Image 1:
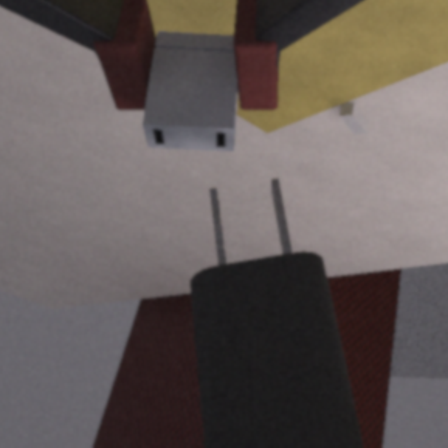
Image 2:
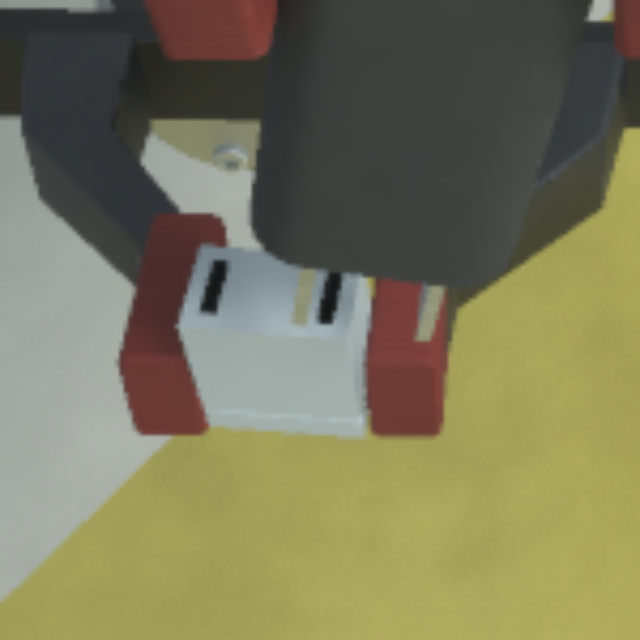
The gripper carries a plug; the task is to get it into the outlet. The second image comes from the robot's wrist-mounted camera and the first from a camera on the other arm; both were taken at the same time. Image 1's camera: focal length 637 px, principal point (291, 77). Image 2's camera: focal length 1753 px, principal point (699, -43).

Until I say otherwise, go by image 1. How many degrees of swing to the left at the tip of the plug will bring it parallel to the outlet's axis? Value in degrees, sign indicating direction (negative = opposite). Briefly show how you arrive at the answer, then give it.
Tip at (244, 189)
30 mm back along its center line: (267, 337)
If it were straight, that would be at (236, 342)
The difference has a component of 30.2 px to the right
At about 5.5 px/mm, that's 30.2 / 5.5 = 5.5 mm
Its rear end leans asin(5.5 / 30) = 11° that way, so its tip points to the left
Answer: -11

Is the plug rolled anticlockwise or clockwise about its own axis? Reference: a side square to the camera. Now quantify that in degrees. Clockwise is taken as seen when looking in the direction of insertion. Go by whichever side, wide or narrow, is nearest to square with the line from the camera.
Clockwise, 2°

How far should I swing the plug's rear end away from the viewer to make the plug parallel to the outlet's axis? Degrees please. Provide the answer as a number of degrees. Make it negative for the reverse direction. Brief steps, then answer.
If it were straight, the plug would be seen about 67° from end-on
It's seen about 64° from end-on
Its rear end leans 67 - 64 = 3° toward the viewer, so its tip points away from the viewer
Answer: 3

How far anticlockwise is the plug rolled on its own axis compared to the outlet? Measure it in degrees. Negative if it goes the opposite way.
3

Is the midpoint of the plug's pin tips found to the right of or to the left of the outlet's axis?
Right

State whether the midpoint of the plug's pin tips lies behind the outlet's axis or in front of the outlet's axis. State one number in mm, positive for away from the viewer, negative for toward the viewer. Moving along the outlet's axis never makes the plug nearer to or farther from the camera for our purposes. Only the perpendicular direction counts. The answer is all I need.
5.2

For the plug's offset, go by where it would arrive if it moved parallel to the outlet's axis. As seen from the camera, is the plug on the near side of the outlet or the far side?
far
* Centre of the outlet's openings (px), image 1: (189, 138)
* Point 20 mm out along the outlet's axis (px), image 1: (179, 232)
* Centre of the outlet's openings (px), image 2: (272, 291)
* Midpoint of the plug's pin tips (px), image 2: (364, 309)
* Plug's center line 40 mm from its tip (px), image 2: (418, 66)
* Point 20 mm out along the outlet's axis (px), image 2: (248, 189)
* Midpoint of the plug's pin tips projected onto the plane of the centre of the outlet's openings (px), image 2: (370, 347)
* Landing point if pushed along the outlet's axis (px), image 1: (246, 153)
